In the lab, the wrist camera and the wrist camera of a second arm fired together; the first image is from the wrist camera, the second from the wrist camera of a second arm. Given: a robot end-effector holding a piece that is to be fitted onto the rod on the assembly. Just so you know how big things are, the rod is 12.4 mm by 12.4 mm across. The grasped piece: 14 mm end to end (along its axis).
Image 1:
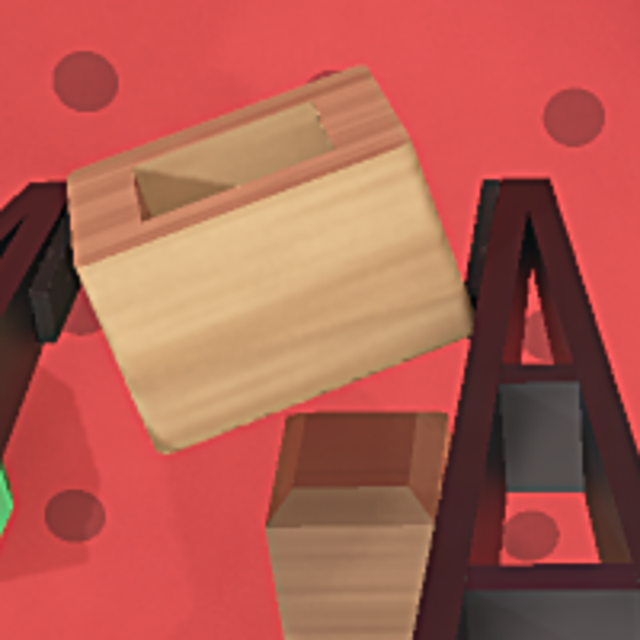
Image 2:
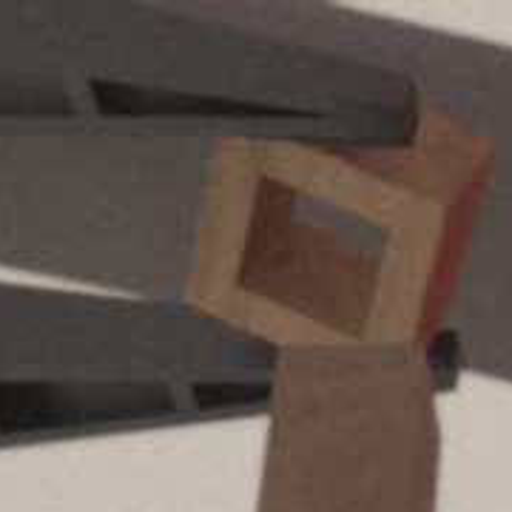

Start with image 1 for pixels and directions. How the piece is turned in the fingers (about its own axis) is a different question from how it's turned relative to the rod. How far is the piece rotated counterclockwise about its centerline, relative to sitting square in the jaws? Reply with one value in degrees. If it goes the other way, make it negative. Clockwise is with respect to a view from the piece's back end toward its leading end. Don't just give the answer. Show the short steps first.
Across its leading end, its midline runs from [148, 399] to [454, 280]
Square in the fingers, that would run from [152, 380] to [455, 297]
So it's rolled about 16° counterclockwise
=> 16
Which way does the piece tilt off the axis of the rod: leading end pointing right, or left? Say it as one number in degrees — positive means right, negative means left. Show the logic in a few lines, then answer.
Leading end at [302, 339]
10 mm back along its center line: [250, 208]
If it were straight, that would be at [285, 221]
The difference has a component of 33.7 px left
At about 15.43 px/mm, that's 33.7 / 15.43 = 2.2 mm
Its back end leans asin(2.2 / 10) = 13° that way, so its leading end points right
=> 13
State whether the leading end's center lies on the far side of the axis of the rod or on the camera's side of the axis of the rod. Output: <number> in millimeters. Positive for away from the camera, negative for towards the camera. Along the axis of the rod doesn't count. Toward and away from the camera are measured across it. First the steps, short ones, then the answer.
Image 1: leading end at [302, 339], rod at [356, 448]
Image 2: leading end at [312, 258], rod at [364, 375]
Let g be the gap along the axis, d the offset away from image 1's camera, and s the offset to the right in image 1
s ≈ -2.6 mm
In image 1 it looks 7.9 mm out along the axis: 0.75 g + 0.66 d + 0.01 s = 7.9
In image 2 it looks -5.9 mm across the axis (right is positive): 1.0 d - 0.01 s = -5.9
Solving: g = 15.8 mm, d = -5.9 mm
=> -5.9
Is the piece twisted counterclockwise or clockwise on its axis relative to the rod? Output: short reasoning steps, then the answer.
Across its leading end, its midline runs from [148, 399] to [454, 280]
Matched to the rod, that would run from [153, 378] to [455, 298]
So it's rolled about 18° counterclockwise
=> Counterclockwise
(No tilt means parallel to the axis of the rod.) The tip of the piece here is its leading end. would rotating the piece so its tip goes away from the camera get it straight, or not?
yes
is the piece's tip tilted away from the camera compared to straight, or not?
no
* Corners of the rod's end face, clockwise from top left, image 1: [306, 412], [417, 410], [408, 486], [292, 488]
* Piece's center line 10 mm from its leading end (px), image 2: [352, 208]
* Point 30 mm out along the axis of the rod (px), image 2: [390, 139]
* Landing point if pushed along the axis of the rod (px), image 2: [295, 386]
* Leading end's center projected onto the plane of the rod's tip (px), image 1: [328, 508]
